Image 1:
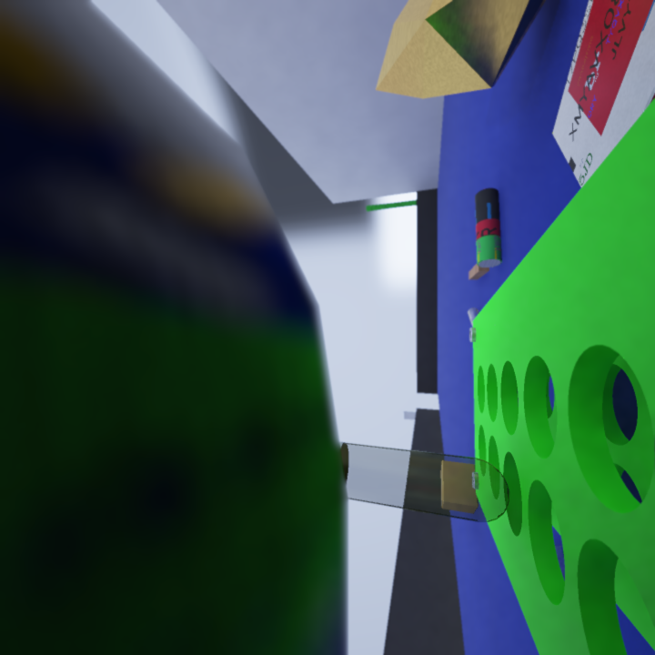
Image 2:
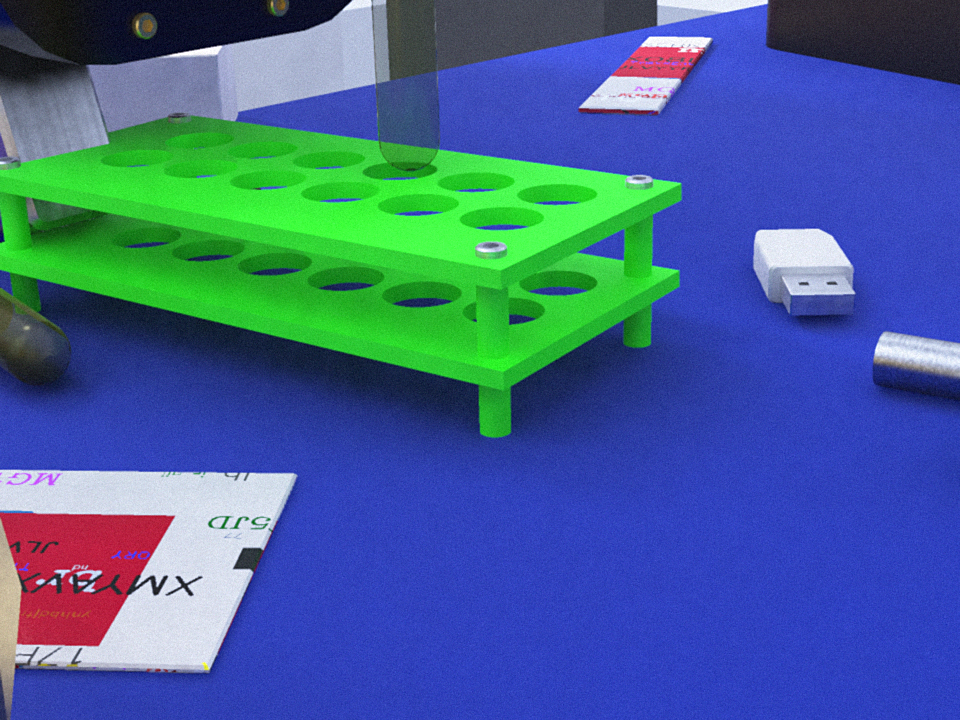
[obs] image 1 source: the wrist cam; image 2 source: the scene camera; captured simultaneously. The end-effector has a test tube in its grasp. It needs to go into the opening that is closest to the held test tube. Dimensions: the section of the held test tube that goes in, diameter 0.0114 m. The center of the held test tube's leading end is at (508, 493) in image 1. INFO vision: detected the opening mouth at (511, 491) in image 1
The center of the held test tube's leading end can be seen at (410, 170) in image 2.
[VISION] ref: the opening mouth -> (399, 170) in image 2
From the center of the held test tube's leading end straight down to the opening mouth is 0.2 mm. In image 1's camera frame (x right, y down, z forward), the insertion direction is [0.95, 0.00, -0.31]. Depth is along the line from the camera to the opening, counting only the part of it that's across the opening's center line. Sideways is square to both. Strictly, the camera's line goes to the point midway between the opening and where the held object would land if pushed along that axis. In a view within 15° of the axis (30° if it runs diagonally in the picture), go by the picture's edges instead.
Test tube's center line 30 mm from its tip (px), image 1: (354, 470)
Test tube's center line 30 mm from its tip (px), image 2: (403, 5)
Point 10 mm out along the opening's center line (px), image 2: (397, 117)
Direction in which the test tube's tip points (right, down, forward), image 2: [0.03, 0.93, 0.36]
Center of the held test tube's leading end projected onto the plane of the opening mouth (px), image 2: (410, 170)
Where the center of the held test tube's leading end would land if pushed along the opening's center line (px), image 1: (509, 493)
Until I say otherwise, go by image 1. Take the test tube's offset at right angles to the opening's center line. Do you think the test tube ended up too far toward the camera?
No
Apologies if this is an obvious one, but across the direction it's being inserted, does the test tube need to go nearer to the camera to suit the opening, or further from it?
nearer
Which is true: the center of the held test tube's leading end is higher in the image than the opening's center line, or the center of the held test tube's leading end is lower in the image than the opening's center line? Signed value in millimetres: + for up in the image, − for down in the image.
-0.3
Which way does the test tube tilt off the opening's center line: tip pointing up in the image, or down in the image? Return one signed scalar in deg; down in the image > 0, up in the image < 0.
0
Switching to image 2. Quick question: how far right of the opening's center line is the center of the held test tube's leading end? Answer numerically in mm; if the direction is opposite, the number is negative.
2.0
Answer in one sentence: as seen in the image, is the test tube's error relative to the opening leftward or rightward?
Its error is rightward.
